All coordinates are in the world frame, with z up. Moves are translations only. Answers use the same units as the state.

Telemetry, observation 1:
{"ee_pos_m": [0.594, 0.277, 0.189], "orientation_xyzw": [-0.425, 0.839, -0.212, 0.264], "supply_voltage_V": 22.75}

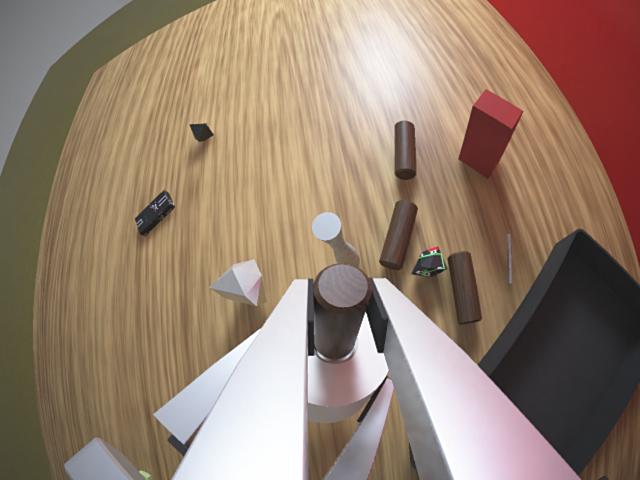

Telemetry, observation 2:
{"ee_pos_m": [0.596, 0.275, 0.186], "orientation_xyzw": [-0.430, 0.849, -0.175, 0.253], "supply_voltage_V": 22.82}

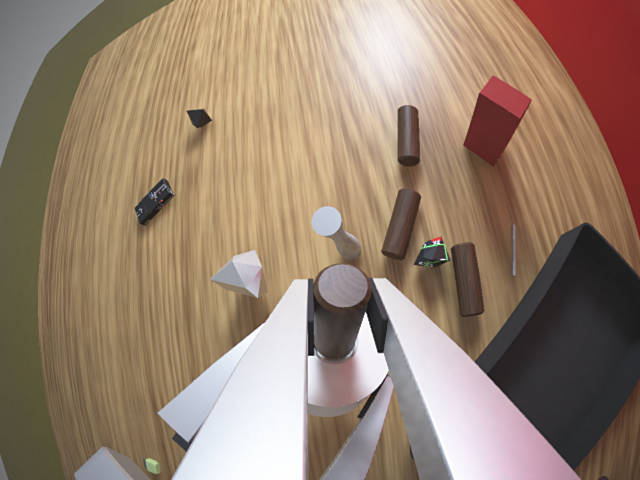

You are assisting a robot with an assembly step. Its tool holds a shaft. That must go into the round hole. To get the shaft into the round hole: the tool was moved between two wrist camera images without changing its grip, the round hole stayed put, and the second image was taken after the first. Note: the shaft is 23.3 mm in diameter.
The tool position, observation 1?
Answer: [0.594, 0.277, 0.189]
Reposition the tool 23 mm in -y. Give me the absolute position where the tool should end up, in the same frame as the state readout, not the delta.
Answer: [0.596, 0.252, 0.186]
